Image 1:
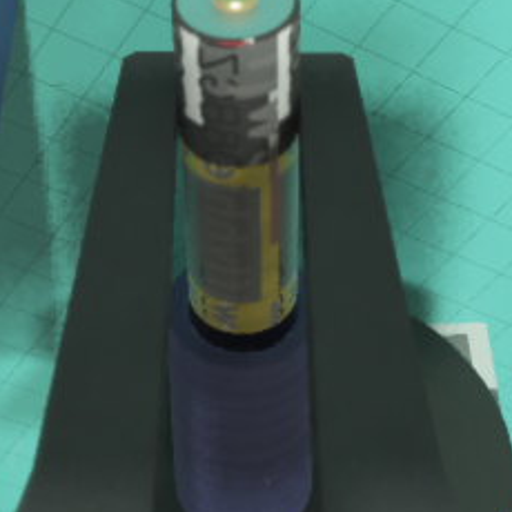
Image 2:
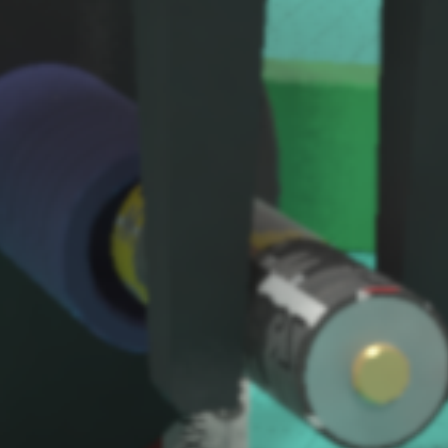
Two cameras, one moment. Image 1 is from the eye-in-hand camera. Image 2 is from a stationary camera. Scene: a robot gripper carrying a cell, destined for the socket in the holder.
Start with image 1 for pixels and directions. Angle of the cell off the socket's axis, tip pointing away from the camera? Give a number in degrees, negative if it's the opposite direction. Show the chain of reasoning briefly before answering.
Tip at (243, 291)
30 mm back along its center line: (238, 130)
If it were straight, that would be at (242, 128)
The difference has a component of 1.7 px toward the camera
At about 5.82 px/mm, that's 1.7 / 5.82 = 0.3 mm
Its rear end leans asin(0.3 / 30) = 1° that way, so its tip points away from the camera
Answer: 1
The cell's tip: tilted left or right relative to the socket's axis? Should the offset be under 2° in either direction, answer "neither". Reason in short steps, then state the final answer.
Tip at (243, 291)
30 mm back along its center line: (238, 130)
If it were straight, that would be at (242, 128)
The difference has a component of 3.9 px left
At about 8.39 px/mm, that's 3.9 / 8.39 = 0.5 mm
Its rear end leans asin(0.5 / 30) = 1° that way, so its tip points right
Answer: neither
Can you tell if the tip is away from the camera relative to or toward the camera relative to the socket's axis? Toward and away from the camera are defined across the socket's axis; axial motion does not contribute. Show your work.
Image 1: tip at (243, 291), socket at (243, 305)
Image 2: tip at (181, 238), socket at (162, 249)
Let g be the gap along the axis, d the offset away from image 1's camera, and s the offset to the right in image 1
s ≈ 0.0 mm
In image 1 it looks 1.8 mm out along the axis: 0.63 g + 0.77 d = 1.8
In image 2 it looks -2.0 mm across the axis (down is positive): 0.8 d + 0.6 s = -2.0
Solving: g = 5.9 mm, d = -2.5 mm
Answer: Toward
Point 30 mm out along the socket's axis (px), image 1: (242, 148)
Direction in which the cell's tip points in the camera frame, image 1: [0.02, 0.75, 0.66]
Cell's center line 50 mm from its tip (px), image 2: (377, 371)
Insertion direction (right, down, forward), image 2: [-0.23, -0.12, 0.97]
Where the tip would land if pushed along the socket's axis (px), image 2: (163, 224)
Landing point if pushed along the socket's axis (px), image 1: (243, 319)
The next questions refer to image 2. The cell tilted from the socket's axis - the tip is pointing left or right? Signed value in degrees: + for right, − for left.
-1
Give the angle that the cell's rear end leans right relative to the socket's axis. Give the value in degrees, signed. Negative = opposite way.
1
